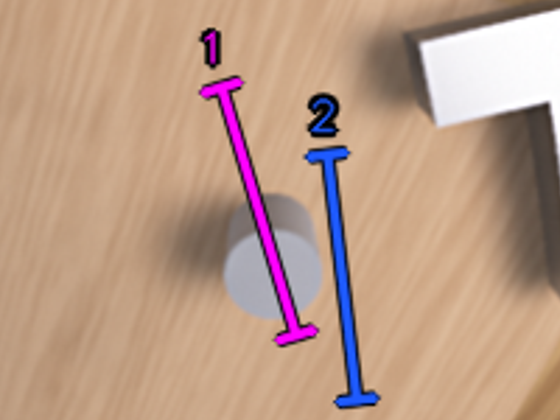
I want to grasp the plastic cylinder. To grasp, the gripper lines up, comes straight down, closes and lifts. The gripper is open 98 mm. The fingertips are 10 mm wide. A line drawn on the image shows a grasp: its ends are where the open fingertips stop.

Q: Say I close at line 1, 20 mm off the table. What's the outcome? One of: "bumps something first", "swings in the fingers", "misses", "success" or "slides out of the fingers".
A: success
